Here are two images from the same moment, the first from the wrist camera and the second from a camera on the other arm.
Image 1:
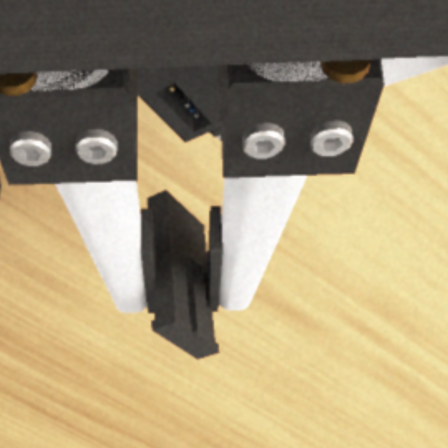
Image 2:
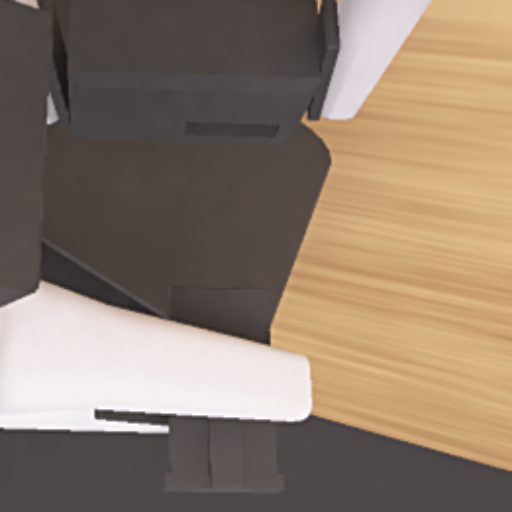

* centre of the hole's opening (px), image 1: (184, 108)
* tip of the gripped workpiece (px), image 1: (176, 210)
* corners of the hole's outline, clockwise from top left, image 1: (155, 92), (175, 82), (212, 123), (193, 132)
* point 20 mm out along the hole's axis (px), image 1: (186, 186)
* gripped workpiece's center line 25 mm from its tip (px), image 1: (185, 320)
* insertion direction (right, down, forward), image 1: [-0.01, -0.94, 0.35]
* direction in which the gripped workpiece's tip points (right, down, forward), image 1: [-0.05, -0.92, 0.38]
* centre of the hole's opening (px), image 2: (231, 130)
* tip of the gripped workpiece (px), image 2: (217, 291)
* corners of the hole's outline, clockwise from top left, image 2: (186, 122), (280, 124), (275, 137), (183, 135)
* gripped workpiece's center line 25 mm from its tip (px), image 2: (221, 457)
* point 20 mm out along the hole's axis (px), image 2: (235, 246)
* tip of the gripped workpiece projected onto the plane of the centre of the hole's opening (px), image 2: (213, 131)
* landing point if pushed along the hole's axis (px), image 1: (174, 102)
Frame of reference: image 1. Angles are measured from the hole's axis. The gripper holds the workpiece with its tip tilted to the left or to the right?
The tip is tilted to the left.
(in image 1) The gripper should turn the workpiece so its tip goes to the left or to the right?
So the tip goes to the right.
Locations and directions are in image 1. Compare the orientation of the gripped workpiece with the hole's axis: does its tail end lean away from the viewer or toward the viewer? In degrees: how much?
toward, 2.0°
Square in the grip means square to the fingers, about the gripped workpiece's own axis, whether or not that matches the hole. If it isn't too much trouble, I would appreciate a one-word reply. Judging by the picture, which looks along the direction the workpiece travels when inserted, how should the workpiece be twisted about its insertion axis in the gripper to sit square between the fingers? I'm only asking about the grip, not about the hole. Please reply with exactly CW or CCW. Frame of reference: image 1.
CW
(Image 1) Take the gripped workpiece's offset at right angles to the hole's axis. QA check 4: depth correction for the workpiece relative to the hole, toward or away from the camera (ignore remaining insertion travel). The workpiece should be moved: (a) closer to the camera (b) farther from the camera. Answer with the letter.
b
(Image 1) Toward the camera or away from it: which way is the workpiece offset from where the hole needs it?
Toward
